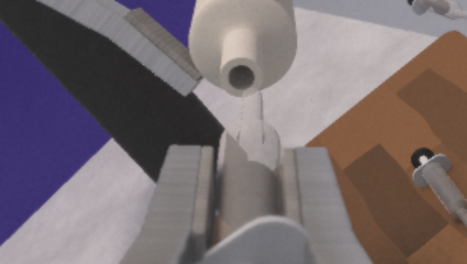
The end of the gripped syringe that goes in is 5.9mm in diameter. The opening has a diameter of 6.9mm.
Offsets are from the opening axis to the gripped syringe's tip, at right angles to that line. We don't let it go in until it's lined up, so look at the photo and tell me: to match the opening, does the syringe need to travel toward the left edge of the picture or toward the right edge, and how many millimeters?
Toward the left edge, 2.9 mm

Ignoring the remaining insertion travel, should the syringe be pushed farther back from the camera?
Yes.

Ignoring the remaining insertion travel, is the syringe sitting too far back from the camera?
No.
